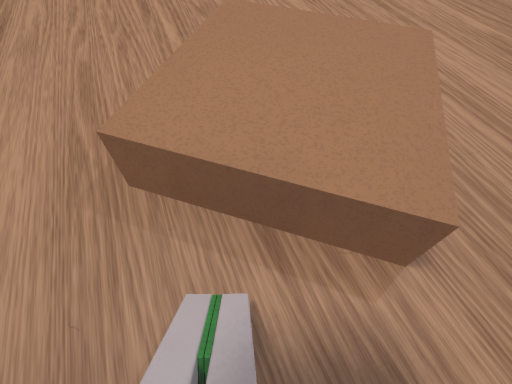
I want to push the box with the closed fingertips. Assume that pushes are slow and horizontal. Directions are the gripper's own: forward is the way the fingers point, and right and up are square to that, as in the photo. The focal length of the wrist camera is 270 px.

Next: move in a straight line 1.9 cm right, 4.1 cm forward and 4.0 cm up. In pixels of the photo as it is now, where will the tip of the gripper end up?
(270, 172)

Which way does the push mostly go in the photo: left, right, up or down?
up

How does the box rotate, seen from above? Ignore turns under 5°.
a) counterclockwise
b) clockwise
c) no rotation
c
